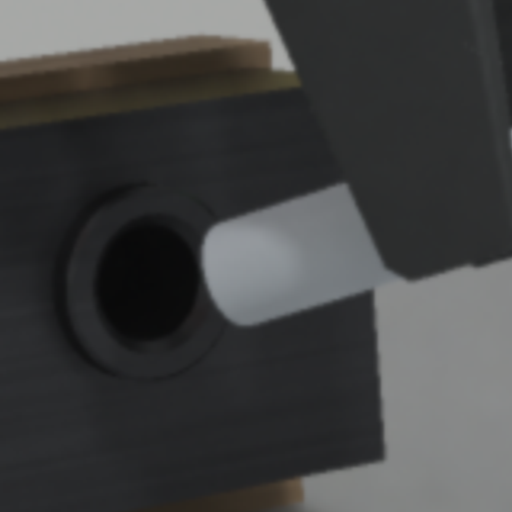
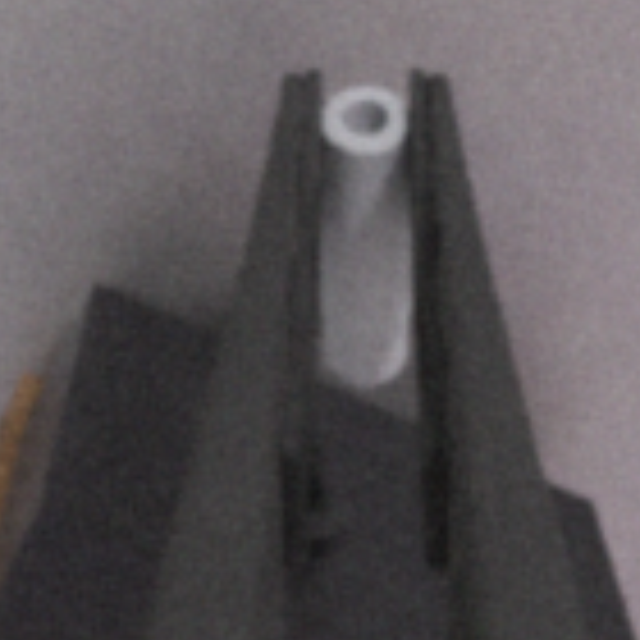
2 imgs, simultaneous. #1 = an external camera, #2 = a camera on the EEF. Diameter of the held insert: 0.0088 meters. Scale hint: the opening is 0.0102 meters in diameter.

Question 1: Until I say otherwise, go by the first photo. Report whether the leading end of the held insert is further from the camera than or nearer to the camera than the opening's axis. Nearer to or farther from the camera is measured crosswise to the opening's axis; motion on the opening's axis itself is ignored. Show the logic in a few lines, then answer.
The first photo: tip at (235, 274), opening at (154, 284)
The second photo: tip at (365, 346), opening at (284, 462)
Let g be the gap along the axis, d the offset away from the first photo's camera, and s the offset downward in the first photo
s ≈ -2.1 mm
In the first photo it looks 6.4 mm out along the axis: 0.51 g + 0.86 d + 0.01 s = 6.4
In the second photo it looks 12.5 mm out along the axis: 0.84 g - 0.01 d + 0.55 s = 12.5
Solving: g = 16.2 mm, d = -2.2 mm
So: Nearer
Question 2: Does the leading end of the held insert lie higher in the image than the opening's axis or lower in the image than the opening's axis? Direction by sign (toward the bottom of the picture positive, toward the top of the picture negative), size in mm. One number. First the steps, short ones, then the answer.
Tip at (235, 274), opening at (154, 284)
Gap along the axis ≈ 16.3 mm
Pushed straight in, it lands at (138, 255)
Its miss has a component of 24.7 px toward the top of the picture
Scale that way ≈ 11.62 px/mm
Offset = 24.7 / 11.62 = 2.1 mm
So: -2.1
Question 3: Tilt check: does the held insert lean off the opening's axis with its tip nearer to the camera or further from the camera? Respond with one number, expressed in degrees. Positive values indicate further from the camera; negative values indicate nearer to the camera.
-22
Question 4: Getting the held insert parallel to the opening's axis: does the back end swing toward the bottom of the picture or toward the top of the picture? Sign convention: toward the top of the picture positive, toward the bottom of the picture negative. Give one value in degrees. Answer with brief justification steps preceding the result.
Tip at (235, 274)
10 mm back along its center line: (332, 243)
If it were straight, that would be at (298, 286)
The difference has a component of 48.8 px toward the top of the picture
At about 12.37 px/mm, that's 48.8 / 12.37 = 3.9 mm
Its back end leans asin(3.9 / 10) = 23° that way, so its tip points toward the bottom of the picture
So: -23
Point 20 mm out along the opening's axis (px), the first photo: (275, 308)
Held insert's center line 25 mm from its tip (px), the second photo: (365, 152)
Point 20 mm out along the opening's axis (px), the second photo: (367, 292)
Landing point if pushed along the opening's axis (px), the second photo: (297, 487)
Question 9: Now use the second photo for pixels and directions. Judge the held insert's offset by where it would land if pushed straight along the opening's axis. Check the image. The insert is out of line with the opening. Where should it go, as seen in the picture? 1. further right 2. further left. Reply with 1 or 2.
2
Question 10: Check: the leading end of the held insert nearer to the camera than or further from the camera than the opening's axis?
Nearer
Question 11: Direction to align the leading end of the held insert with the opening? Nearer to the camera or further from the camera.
Further
